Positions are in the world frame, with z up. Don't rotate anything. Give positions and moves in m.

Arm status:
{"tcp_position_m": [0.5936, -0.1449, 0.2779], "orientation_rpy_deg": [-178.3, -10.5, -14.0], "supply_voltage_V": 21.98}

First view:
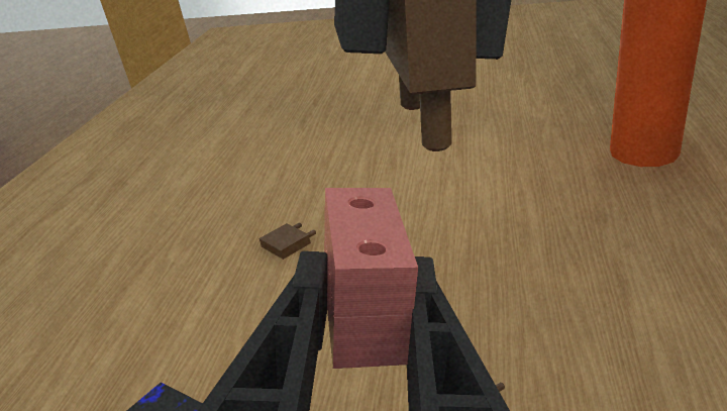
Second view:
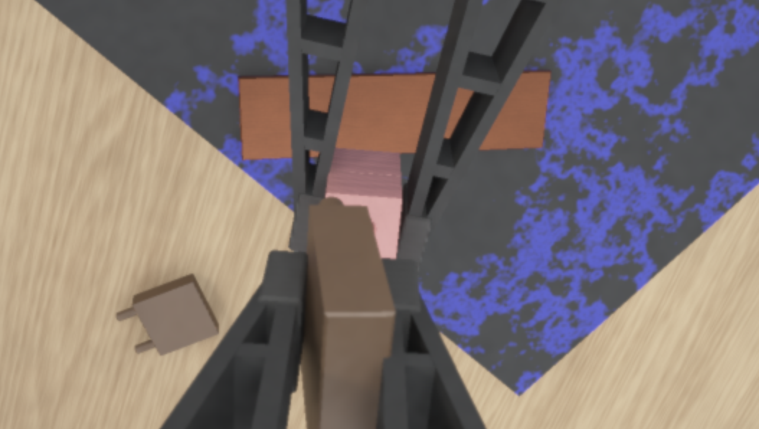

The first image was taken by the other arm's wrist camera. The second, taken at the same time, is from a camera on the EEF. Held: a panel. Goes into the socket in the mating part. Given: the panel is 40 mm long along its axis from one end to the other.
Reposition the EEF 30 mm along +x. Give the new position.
[0.6236, -0.1449, 0.2779]
